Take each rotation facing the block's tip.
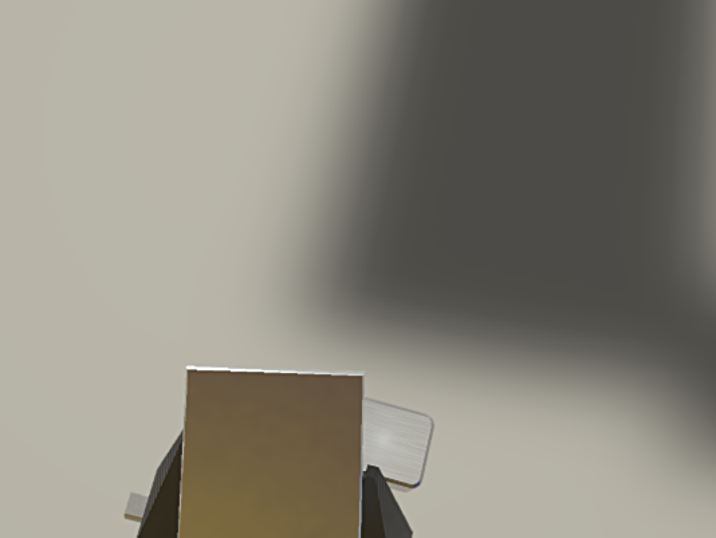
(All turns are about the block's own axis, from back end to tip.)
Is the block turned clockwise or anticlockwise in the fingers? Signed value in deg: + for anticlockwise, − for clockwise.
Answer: 10.8

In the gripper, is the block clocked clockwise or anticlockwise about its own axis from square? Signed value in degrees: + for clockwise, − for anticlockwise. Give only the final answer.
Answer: -10.8
